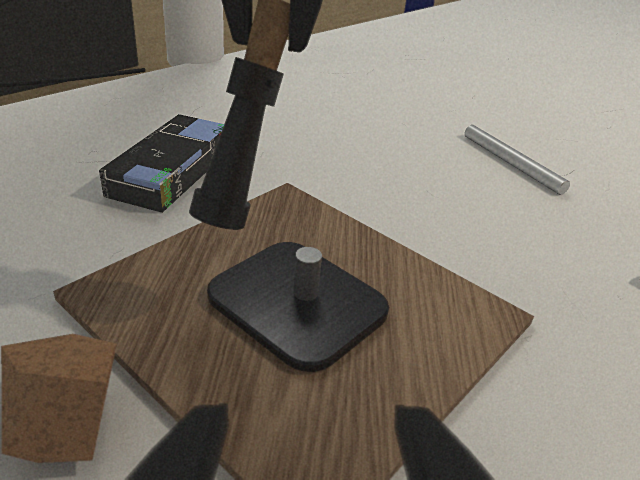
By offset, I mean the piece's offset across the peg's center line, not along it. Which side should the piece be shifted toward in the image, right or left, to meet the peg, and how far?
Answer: Right, 32 mm
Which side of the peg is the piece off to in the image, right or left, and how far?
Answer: Left, 32 mm
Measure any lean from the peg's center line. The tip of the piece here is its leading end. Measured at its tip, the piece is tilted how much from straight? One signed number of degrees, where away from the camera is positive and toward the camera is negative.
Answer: -20.9°
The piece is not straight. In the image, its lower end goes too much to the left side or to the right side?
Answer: left
